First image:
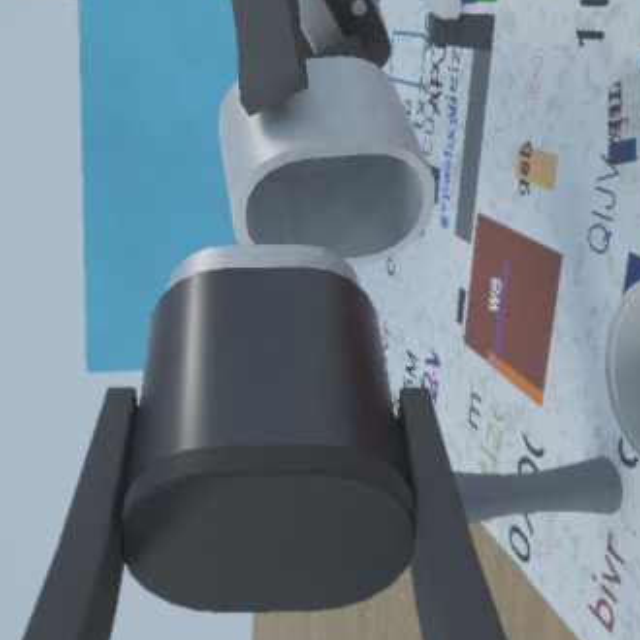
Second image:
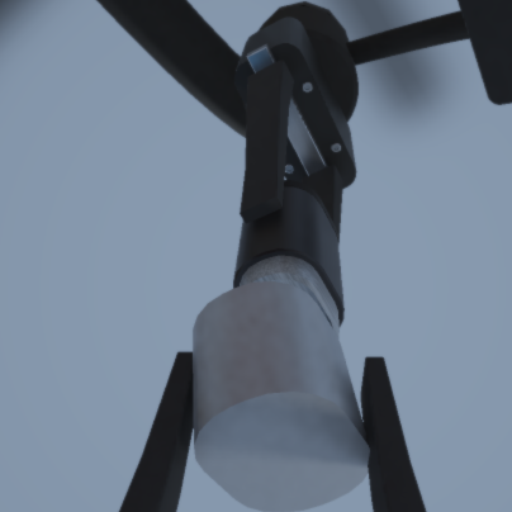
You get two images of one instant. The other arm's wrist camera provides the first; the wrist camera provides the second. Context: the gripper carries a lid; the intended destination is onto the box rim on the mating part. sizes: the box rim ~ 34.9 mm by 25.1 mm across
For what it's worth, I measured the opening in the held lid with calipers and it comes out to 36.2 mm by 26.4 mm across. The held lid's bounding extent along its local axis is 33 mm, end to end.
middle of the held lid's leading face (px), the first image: (335, 210)
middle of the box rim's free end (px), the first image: (264, 302)
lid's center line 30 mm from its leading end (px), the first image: (311, 127)
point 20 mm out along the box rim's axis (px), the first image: (262, 240)
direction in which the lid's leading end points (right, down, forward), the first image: [0.13, 0.68, -0.72]
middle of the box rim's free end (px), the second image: (289, 321)
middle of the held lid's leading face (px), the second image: (269, 345)
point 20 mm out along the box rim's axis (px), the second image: (287, 368)
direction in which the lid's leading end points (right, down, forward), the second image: [-0.14, -0.63, 0.77]
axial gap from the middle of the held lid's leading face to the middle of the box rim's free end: 26.6 mm
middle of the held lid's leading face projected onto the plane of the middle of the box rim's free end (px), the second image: (273, 281)
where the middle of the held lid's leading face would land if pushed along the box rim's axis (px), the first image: (346, 289)
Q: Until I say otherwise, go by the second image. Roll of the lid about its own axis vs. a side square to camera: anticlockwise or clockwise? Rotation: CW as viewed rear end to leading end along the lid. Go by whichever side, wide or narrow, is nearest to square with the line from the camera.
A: anticlockwise
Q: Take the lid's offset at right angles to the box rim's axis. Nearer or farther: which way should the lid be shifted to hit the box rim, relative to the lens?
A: Farther
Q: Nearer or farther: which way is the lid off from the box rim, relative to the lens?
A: Nearer
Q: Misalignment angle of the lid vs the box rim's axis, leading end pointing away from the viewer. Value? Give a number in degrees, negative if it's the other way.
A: -2
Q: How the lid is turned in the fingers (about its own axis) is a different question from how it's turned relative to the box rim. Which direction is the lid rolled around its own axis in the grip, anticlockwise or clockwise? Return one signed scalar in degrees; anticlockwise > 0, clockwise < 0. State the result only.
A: 27
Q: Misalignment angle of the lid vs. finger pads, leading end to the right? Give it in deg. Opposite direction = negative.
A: -9
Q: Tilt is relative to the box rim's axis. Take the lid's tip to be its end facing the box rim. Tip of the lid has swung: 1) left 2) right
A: 1
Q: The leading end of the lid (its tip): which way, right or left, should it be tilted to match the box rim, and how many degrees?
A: Right, 9°
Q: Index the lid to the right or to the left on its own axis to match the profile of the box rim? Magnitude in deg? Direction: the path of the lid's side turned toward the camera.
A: left, 1°
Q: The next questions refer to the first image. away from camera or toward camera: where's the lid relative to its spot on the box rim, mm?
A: toward camera, 1.4 mm
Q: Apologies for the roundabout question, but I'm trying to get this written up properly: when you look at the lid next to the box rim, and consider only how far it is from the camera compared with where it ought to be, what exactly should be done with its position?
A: Move it farther from the camera
